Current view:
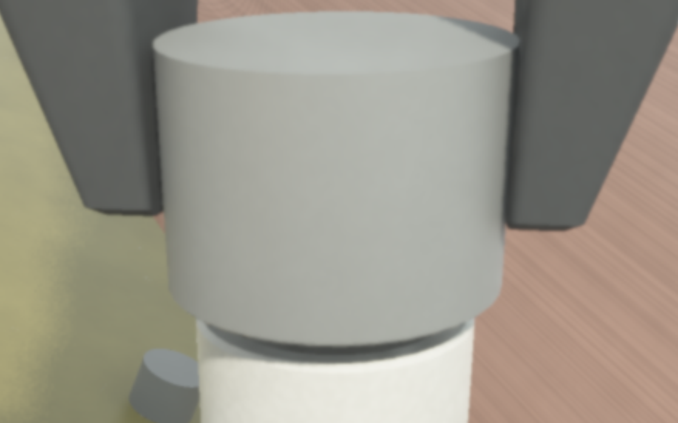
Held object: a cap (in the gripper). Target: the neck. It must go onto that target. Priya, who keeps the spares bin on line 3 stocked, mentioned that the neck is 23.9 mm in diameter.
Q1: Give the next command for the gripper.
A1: Shift the cap 0.1 cm further from the camera. Then guide it straight on.
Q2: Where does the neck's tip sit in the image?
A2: (334,307)
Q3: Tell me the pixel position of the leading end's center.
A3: (333,279)
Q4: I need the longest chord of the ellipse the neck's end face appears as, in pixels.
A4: 266 px
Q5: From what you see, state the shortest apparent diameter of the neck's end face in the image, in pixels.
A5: 102 px
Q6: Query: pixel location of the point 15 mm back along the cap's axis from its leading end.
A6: (334,99)
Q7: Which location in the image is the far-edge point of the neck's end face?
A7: (334,262)
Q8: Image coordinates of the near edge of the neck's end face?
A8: (333,364)
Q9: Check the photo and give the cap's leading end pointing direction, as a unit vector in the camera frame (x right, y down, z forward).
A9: [0.02, 0.90, 0.43]
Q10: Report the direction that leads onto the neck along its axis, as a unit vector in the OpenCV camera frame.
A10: [0.01, 0.90, 0.43]
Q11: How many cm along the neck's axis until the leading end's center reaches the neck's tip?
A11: 0.3 cm
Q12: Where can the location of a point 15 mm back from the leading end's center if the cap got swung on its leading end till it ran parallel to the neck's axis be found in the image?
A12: (335,99)
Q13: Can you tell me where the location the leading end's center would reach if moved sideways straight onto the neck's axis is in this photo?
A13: (334,273)
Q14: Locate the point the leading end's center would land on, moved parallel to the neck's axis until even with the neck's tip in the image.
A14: (333,314)
